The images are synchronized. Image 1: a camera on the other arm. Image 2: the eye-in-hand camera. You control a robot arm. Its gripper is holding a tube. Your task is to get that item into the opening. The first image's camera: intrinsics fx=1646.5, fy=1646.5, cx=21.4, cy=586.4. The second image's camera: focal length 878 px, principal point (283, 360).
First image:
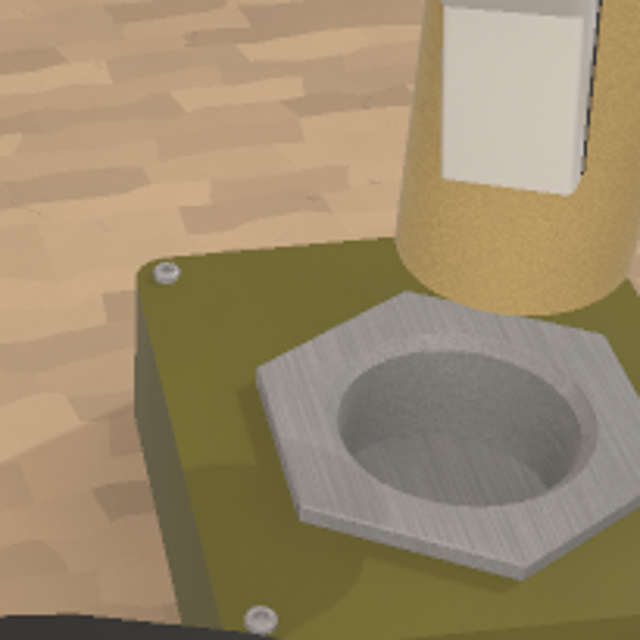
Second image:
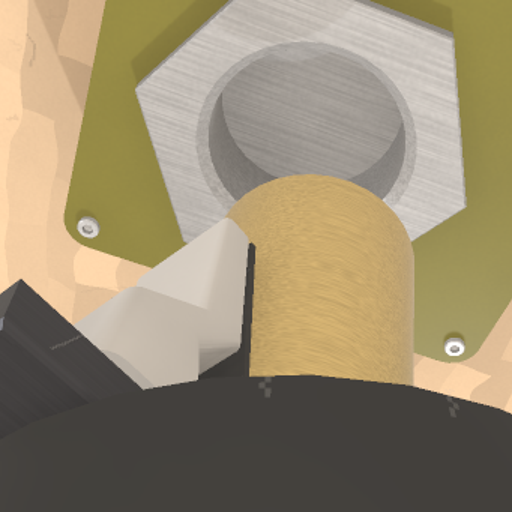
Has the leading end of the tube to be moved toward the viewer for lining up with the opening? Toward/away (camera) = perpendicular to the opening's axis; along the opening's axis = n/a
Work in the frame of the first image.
Yes

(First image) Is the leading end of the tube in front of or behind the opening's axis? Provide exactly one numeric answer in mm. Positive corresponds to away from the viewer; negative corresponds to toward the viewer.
7

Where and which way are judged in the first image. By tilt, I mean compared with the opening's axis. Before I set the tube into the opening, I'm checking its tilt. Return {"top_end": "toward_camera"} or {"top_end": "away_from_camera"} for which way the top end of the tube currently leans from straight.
{"top_end": "toward_camera"}

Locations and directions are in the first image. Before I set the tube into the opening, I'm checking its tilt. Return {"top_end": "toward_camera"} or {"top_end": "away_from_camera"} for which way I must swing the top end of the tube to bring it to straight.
{"top_end": "away_from_camera"}
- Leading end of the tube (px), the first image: (513, 240)
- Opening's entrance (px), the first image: (460, 415)
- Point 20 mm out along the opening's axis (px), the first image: (481, 309)
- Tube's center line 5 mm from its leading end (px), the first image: (519, 212)
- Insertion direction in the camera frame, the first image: [0.04, 0.69, 0.72]
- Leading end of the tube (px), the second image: (312, 266)
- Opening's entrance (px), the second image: (305, 151)
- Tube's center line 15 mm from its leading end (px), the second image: (303, 318)
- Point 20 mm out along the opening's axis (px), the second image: (296, 207)
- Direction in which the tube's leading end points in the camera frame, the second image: [0.12, -0.62, 0.78]
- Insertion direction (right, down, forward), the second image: [0.09, -0.65, 0.75]
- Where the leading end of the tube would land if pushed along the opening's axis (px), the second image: (322, 182)
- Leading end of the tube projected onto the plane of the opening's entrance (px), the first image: (482, 390)
